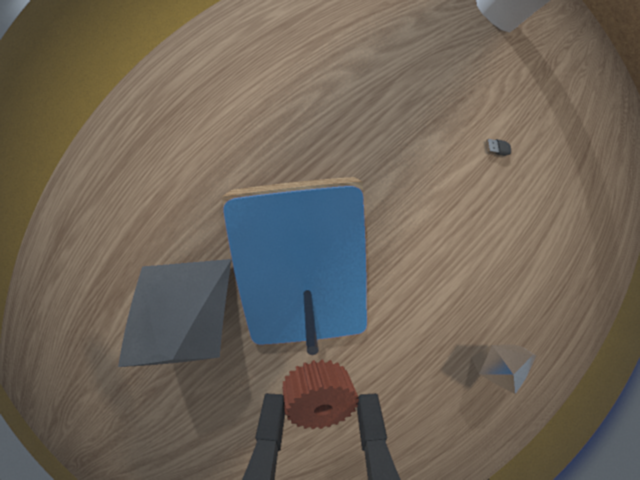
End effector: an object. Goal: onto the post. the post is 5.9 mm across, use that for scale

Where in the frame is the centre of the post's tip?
[312, 350]

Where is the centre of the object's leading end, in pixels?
[316, 383]

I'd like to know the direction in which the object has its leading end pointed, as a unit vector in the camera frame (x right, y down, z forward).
[-0.20, -0.26, 0.94]

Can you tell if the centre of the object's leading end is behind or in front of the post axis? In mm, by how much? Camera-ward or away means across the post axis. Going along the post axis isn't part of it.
behind, 0.1 mm

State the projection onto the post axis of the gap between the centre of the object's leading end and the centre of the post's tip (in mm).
21.9 mm

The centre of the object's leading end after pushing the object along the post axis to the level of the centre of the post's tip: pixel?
[312, 351]

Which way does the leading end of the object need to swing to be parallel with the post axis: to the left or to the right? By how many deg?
right, 7°

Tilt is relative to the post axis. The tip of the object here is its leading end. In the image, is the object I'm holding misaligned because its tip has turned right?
No

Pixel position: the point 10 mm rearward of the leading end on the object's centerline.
[320, 401]

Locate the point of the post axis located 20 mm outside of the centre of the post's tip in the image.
[315, 380]
